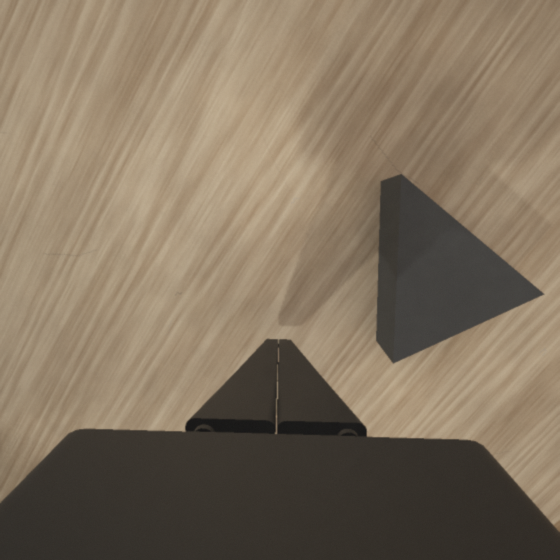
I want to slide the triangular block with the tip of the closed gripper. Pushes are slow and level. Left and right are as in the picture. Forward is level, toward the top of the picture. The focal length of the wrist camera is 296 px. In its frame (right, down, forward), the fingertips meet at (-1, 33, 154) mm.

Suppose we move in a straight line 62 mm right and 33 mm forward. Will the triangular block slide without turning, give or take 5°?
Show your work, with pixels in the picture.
The push goes from (278, 343) to (403, 281).
In the picture, it goes mostly right.
The center of mass is at (432, 275). Projected to the push's height, it's at (427, 274).
The push's line passes through the center of mass.
Pushing right, through the center of mass, slides it with almost no turn.
Answer: Yes.

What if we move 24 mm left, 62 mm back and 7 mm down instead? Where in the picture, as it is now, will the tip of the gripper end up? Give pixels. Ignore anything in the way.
(238, 436)
